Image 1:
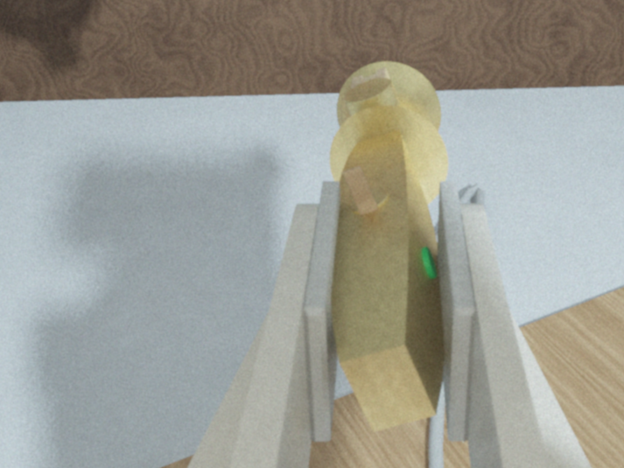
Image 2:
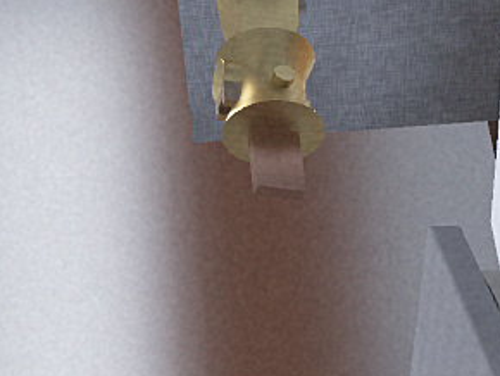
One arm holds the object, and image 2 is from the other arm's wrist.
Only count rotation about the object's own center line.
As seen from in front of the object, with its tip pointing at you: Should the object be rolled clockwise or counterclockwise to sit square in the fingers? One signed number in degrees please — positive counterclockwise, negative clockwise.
+19.7

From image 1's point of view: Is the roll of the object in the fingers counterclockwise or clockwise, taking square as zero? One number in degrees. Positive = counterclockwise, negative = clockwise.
+19.7
